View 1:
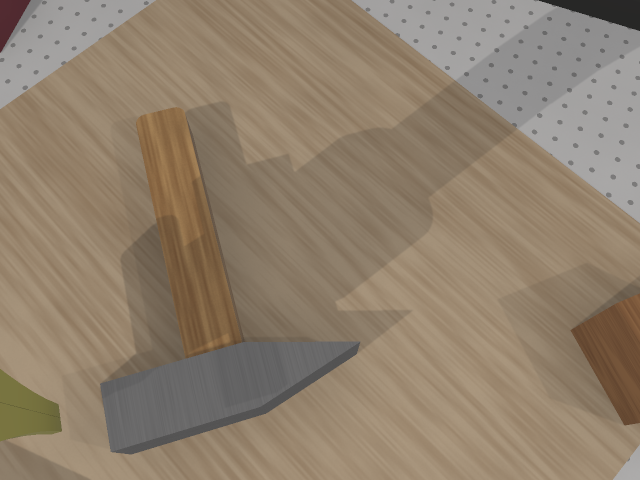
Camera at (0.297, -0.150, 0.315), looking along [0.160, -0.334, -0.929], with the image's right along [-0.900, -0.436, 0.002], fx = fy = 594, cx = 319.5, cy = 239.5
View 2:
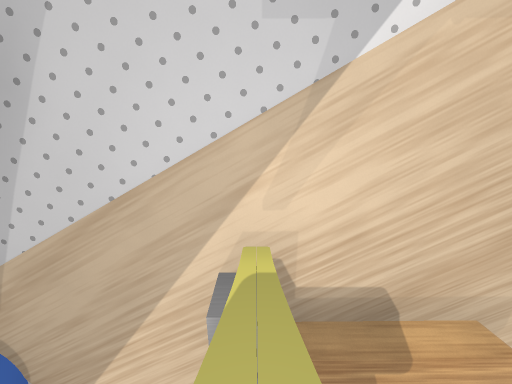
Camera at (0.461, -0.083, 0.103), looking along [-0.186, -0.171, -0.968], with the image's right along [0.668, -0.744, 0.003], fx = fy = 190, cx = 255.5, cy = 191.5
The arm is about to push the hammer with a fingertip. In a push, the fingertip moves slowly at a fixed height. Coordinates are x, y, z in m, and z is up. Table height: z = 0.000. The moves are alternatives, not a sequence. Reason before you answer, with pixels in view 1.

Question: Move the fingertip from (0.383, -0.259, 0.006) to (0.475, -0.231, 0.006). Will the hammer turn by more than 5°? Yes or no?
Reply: Center of mass: (213, 377)
Path: (266, 220) to (102, 197)
Looking along the push, its line passes 0.092 m right of the center of mass.
Pushing on the right turns it counterclockwise.
Answer: Yes

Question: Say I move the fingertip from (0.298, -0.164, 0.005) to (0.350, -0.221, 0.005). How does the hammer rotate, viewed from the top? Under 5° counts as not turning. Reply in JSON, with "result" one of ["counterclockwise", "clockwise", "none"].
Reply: Center of mass: (213, 377)
Path: (330, 450) to (288, 305)
Looking along the push, its line passes 0.046 m right of the center of mass.
Pushing on the right turns it counterclockwise.
Answer: {"result": "counterclockwise"}

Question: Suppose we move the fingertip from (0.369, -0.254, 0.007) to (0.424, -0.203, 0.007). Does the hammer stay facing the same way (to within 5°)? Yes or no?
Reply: Center of mass: (213, 377)
Path: (285, 237) to (152, 274)
Looking along the push, its line passes 0.066 m right of the center of mass.
Pushing on the right turns it counterclockwise.
Answer: No

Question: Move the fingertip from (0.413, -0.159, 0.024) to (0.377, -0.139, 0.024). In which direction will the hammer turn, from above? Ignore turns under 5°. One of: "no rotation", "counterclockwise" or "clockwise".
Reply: Center of mass: (213, 377)
Path: (115, 349) to (156, 421)
Looking along the push, its line passes 0.032 m right of the center of mass.
Pushing on the right turns it counterclockwise.
Answer: counterclockwise

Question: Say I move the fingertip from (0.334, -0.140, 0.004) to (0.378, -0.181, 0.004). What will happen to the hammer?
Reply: Center of mass: (213, 377)
Path: (242, 462) to (205, 347)
The line of the push goes through the center of mass.
That leaves almost no lever to turn it.
Answer: It slides along with almost no turn.

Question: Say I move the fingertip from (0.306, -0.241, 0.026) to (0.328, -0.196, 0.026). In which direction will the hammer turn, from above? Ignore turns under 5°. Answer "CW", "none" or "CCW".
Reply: Center of mass: (213, 377)
Path: (380, 295) to (302, 357)
Looking along the push, its line passes 0.021 m left of the center of mass.
Pushing on the left turns it clockwise.
Answer: CW
